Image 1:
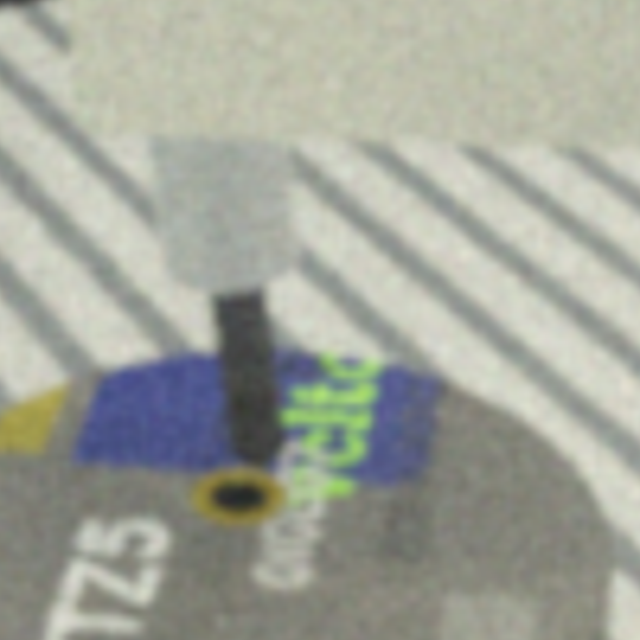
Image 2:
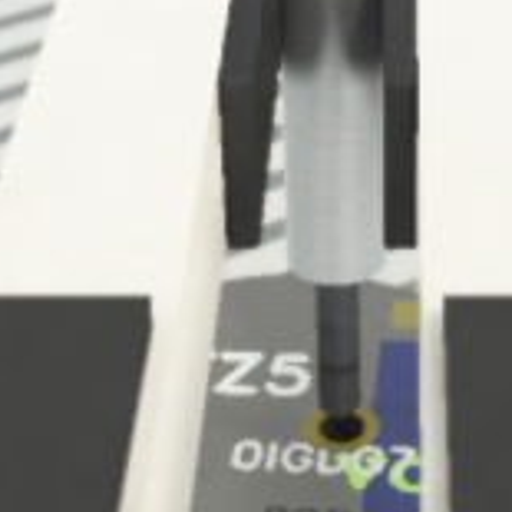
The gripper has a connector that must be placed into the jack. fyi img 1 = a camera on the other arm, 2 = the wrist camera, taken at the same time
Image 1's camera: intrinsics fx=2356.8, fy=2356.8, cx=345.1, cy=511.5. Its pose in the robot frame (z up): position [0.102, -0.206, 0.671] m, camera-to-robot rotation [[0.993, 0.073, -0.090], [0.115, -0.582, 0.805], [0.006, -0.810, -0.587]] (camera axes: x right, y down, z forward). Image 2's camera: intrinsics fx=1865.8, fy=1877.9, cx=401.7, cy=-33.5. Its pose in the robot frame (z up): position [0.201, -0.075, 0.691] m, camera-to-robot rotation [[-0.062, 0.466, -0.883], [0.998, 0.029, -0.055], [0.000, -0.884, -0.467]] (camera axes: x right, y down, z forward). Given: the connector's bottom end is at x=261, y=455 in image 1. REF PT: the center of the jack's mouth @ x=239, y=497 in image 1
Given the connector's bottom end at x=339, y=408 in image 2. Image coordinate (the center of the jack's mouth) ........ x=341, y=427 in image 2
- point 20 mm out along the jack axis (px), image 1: x=232, y=214
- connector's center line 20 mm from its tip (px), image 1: x=219, y=165
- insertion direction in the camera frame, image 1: [-0.01, 0.81, 0.59]
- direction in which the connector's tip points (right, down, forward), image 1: [0.10, 0.81, 0.58]
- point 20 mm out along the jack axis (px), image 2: x=338, y=228
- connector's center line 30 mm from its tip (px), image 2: x=334, y=72
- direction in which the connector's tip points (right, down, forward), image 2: [0.00, 0.93, 0.37]
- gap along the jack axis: 3 mm
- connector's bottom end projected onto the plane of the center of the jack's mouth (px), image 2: x=340, y=439
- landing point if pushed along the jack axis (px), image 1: x=261, y=498

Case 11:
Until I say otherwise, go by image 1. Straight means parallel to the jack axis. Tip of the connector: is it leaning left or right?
Right.

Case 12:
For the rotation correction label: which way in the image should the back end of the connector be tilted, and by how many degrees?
Right, 5.9°

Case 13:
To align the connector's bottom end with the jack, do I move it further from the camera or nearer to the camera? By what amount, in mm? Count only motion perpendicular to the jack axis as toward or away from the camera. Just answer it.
0 mm

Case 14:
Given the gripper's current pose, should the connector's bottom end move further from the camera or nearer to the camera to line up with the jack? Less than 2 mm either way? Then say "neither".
neither

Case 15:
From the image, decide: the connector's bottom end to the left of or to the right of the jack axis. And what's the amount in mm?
right, 1 mm

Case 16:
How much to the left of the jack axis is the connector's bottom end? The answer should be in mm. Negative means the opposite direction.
-1
